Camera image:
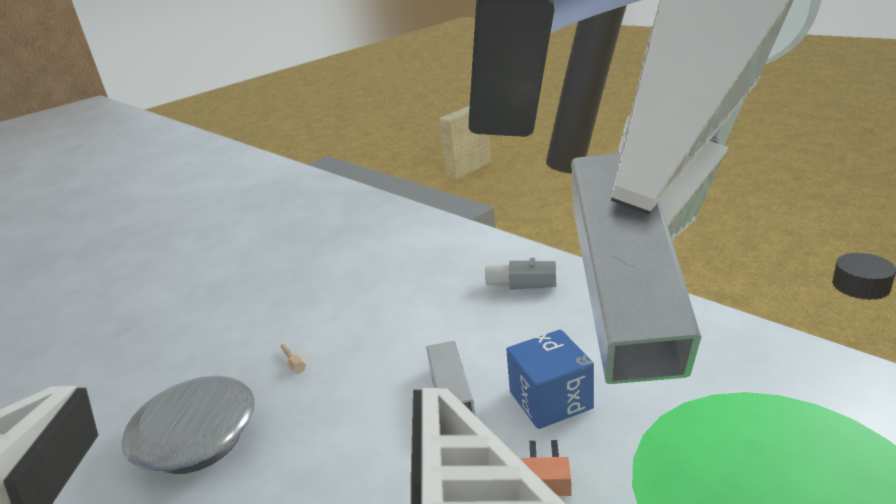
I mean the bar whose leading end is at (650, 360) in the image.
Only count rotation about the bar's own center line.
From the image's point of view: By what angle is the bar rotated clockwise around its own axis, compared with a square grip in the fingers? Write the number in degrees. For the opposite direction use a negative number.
-9.9
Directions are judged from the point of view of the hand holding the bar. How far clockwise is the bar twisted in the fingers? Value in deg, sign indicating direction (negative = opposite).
9.9
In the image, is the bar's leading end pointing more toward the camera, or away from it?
Toward
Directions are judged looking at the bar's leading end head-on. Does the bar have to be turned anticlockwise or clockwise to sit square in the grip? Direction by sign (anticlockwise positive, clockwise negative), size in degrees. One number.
-9.9
